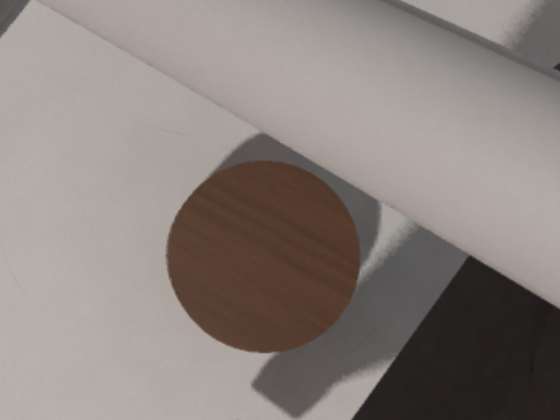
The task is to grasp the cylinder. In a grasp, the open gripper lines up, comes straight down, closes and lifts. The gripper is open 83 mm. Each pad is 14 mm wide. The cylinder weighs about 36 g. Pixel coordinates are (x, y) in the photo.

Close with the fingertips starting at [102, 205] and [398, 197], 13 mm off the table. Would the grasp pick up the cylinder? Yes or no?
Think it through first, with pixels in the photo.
Way in: clear.
The fingers overlap it by 19 mm from their tips.
Width at the pads: 46 mm
Once gripped, the pads press on it about 20° from head-on.
Weight: about 36 g
Center of mass: [256, 255], 15 mm horizontally from the middle of where it's gripped
The pads can hold that.
Answer: Yes
